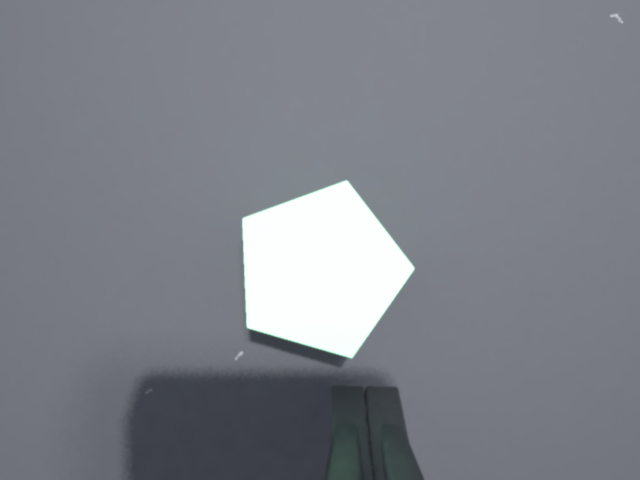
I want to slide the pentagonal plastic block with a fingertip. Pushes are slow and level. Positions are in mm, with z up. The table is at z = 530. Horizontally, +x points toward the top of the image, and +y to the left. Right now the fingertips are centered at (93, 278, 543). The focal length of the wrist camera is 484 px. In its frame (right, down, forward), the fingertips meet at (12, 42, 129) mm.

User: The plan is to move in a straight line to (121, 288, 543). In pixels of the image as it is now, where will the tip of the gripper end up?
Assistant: (327, 294)

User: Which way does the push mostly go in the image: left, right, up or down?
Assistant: up

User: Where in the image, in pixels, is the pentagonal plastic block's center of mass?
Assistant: (321, 266)

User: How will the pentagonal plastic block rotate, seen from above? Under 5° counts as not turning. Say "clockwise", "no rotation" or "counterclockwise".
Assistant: no rotation
